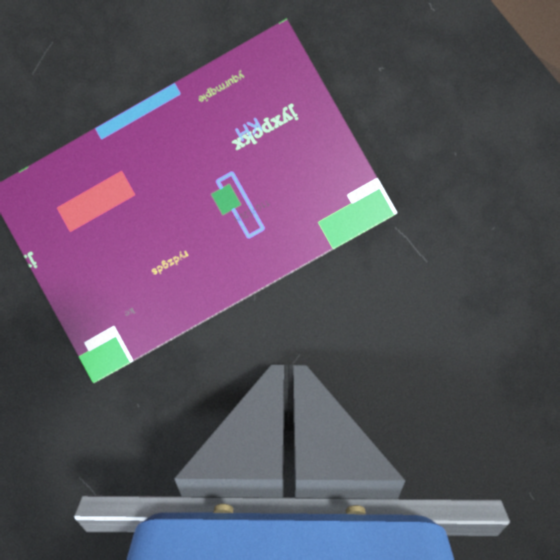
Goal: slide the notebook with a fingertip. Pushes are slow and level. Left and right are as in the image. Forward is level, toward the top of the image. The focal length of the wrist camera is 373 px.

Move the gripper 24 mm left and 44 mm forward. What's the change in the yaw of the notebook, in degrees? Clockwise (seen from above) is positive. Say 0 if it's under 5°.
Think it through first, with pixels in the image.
The push goes from [288, 374] to [226, 258].
In the image, it goes mostly up.
The center of mass is at [193, 204].
The push's line passes through the center of mass.
Pushing up, through the center of mass, slides it with almost no turn.
Answer: 0
